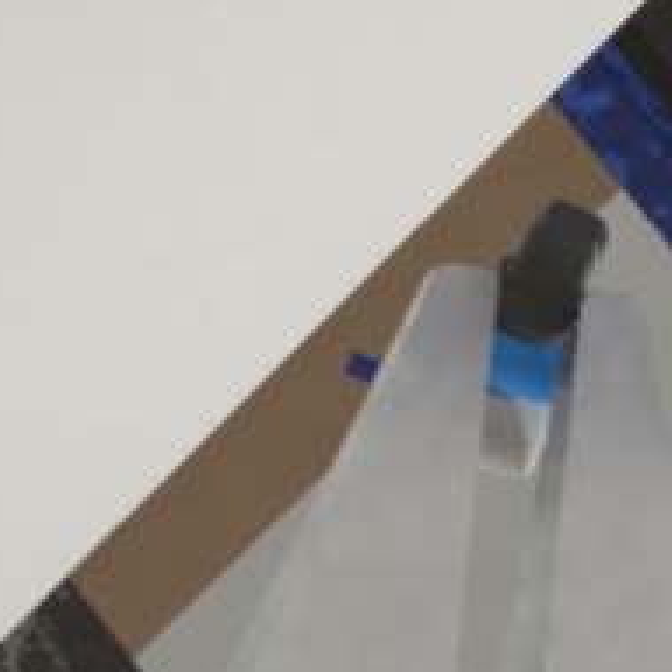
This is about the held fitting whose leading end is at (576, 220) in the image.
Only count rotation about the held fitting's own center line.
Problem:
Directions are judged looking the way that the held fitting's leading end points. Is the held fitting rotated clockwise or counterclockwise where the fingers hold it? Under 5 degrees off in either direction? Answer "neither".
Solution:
Counterclockwise
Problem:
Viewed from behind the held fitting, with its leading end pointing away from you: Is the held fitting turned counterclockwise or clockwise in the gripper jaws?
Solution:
Counterclockwise
